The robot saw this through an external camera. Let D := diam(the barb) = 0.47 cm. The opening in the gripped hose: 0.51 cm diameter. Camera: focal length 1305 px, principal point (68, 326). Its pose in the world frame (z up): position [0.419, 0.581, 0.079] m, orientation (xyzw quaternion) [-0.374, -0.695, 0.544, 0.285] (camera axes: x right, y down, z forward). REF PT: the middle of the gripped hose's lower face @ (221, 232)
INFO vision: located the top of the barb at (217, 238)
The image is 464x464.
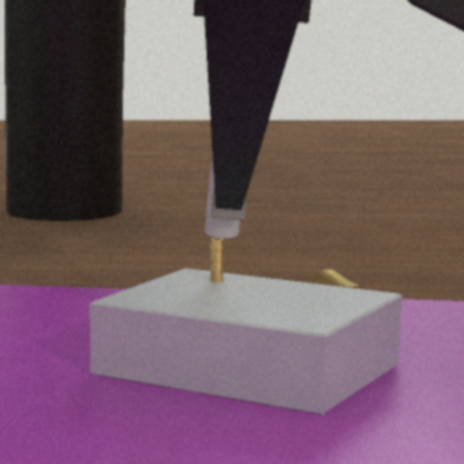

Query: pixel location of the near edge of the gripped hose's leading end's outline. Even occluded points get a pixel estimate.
(221, 238)
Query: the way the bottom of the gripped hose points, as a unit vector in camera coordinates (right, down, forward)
[-0.04, 0.91, 0.41]
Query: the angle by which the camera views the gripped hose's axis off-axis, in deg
70
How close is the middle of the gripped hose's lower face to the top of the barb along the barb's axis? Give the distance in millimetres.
2 mm
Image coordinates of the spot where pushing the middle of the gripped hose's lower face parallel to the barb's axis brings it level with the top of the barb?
(221, 238)
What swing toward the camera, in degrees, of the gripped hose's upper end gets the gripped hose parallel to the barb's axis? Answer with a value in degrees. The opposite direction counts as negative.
-10
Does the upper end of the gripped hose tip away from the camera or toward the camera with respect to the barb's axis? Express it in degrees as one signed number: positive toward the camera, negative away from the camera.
10
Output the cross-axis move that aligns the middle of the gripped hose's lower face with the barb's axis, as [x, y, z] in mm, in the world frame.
[1.2, -0.9, 0.0]
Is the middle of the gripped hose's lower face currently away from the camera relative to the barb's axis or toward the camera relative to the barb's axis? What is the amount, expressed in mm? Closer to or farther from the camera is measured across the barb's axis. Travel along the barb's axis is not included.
Can't tell exactly from this view: somewhere between 1 mm toward and 10 mm away. I'd look again from closer, or from another side.
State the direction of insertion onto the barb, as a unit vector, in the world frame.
[0.00, 0.00, -1.00]
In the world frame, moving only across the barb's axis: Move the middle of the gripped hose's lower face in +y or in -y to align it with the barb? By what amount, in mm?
1 mm -y
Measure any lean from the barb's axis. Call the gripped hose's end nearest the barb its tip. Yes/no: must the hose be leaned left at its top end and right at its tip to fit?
yes
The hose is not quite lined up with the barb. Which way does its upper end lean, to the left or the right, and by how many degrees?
To the right, 4°
